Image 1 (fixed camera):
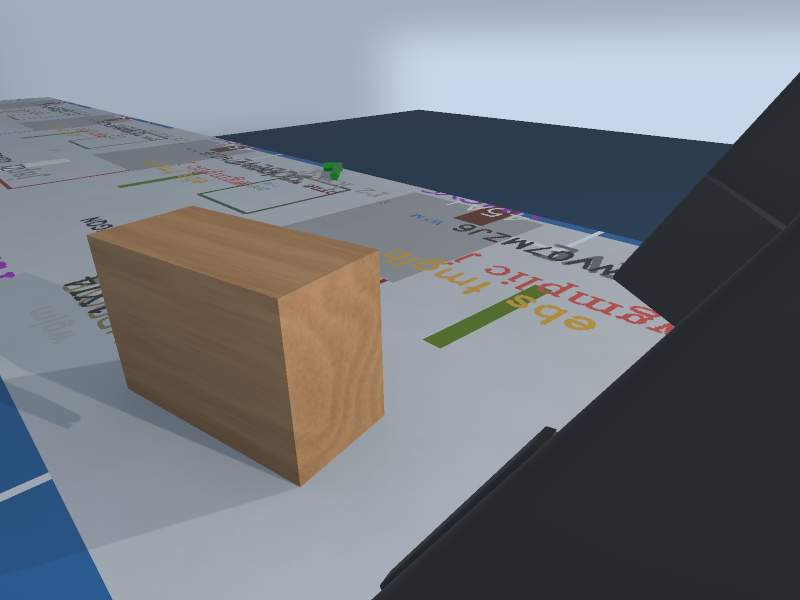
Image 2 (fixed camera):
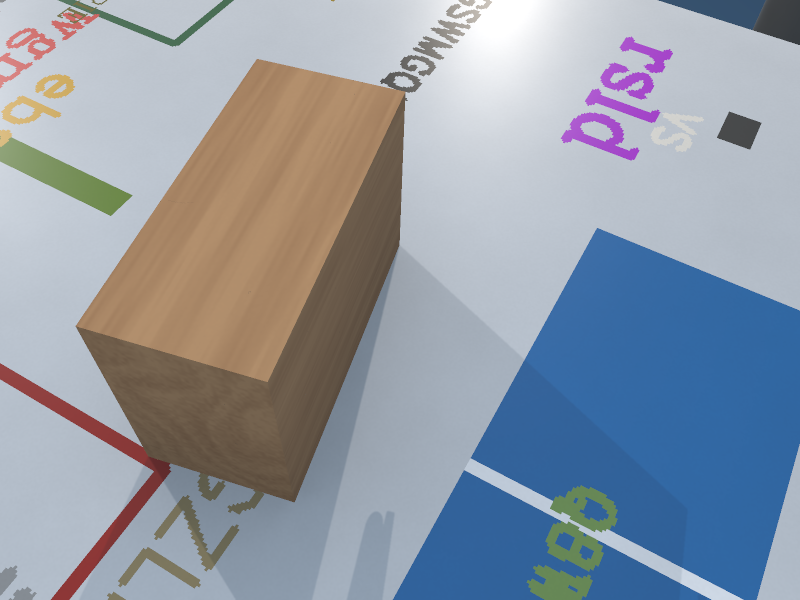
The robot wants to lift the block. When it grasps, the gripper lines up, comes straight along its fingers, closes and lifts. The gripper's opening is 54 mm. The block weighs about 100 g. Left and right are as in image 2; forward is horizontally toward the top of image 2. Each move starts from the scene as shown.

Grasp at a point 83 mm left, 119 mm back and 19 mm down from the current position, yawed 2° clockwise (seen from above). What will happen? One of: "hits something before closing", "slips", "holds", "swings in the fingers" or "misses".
holds

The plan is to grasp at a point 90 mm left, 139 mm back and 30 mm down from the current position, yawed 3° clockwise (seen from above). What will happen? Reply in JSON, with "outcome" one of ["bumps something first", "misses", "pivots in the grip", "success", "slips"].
{"outcome": "success"}

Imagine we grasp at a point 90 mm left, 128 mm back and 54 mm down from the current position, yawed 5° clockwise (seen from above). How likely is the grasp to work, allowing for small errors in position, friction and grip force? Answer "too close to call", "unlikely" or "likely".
likely

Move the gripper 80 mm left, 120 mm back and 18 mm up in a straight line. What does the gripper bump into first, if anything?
Nothing

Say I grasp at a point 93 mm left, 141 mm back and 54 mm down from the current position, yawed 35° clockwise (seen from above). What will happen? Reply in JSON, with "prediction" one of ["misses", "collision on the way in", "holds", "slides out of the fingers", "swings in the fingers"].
{"prediction": "collision on the way in"}

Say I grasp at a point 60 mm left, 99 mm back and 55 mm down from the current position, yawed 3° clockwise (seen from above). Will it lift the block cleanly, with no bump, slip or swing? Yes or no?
No
